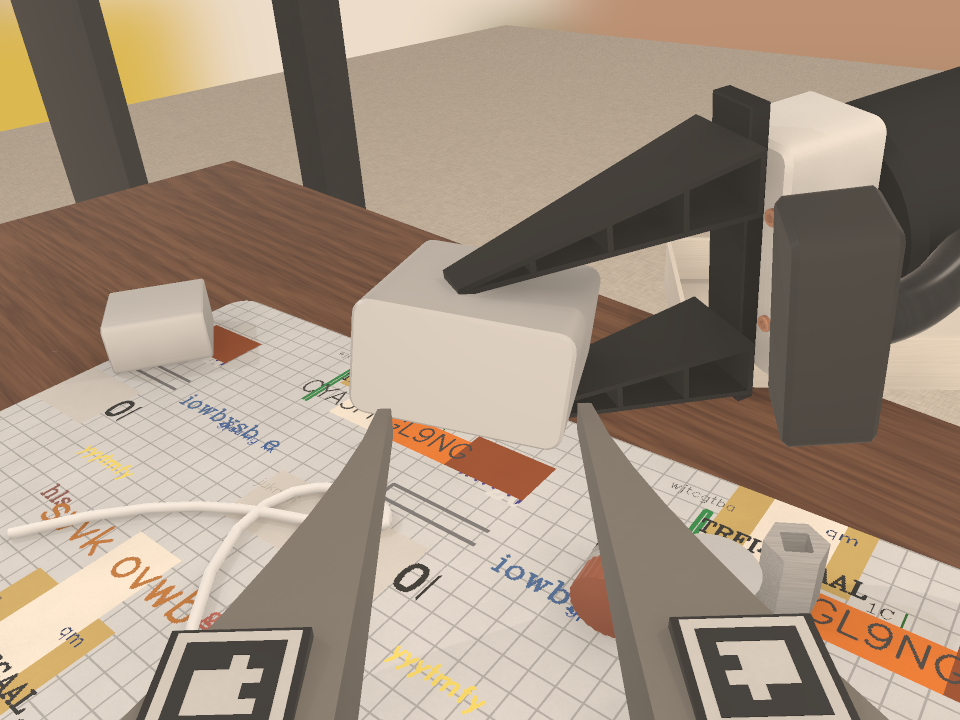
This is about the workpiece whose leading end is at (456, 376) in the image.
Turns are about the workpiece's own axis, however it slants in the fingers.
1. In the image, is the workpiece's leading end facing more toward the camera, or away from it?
toward
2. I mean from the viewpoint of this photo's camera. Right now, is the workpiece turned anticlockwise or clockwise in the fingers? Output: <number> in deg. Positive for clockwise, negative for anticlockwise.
11
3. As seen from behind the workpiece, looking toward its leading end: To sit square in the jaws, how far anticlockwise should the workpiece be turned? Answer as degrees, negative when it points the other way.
-11
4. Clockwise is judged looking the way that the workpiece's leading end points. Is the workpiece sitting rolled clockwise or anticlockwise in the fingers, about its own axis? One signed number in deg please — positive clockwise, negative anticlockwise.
-11
